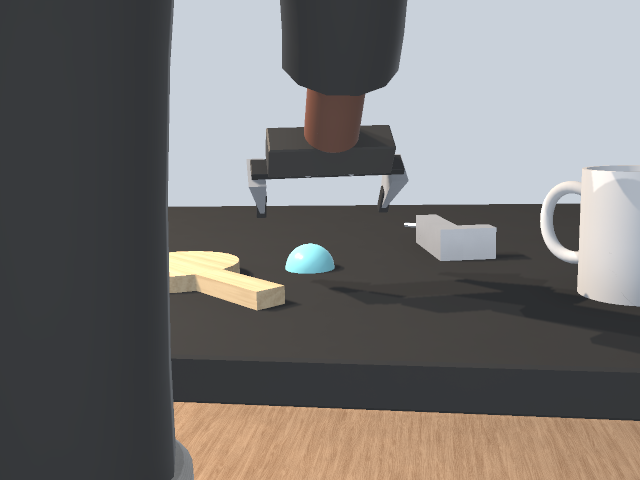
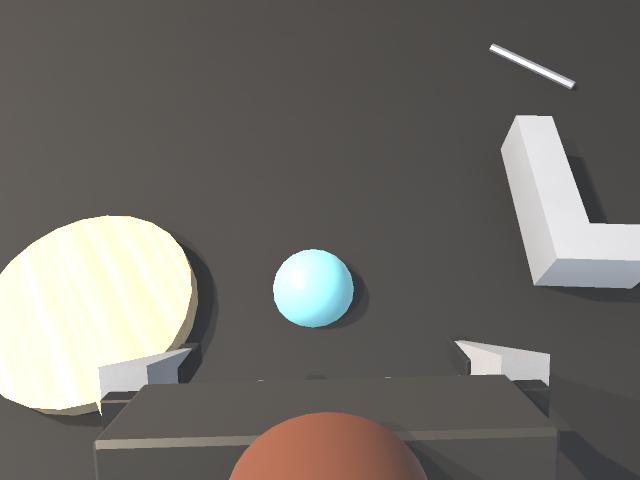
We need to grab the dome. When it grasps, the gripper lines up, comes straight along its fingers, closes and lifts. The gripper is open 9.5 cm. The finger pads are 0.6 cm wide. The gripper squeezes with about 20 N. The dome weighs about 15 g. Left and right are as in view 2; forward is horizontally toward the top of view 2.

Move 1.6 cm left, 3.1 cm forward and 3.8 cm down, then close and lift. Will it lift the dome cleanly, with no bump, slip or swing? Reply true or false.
false
